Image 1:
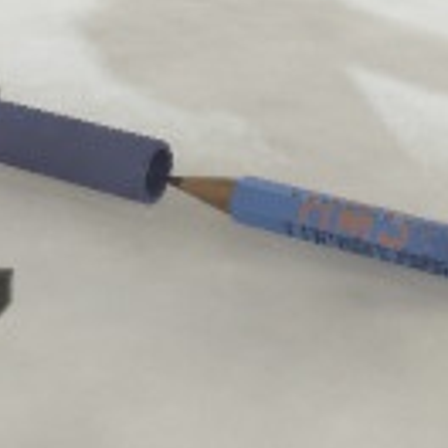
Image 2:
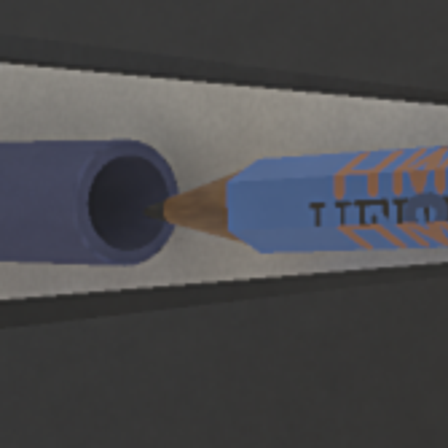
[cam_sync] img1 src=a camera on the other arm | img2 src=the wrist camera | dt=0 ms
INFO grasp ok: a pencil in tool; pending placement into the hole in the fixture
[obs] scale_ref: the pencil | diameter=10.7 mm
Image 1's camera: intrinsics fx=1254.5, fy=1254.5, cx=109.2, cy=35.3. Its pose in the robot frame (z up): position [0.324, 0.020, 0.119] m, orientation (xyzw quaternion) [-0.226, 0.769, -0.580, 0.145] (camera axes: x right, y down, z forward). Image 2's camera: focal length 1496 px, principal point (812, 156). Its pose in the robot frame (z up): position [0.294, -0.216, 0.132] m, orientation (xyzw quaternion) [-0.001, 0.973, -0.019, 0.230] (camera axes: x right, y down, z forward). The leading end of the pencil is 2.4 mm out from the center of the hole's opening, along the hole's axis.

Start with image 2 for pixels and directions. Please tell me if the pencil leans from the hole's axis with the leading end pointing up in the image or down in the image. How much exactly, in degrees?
3° down
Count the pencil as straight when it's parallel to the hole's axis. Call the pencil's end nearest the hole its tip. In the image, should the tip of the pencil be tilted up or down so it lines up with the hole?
up
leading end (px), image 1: (164, 179)
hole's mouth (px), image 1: (158, 173)
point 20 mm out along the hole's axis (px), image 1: (237, 194)
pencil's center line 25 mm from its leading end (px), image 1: (267, 205)
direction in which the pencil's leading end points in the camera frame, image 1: [-0.88, -0.18, 0.44]
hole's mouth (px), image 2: (129, 202)
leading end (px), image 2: (147, 211)
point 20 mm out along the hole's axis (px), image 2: (250, 204)
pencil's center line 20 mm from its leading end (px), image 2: (270, 205)
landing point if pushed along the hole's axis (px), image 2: (133, 211)
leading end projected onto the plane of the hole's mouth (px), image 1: (155, 176)
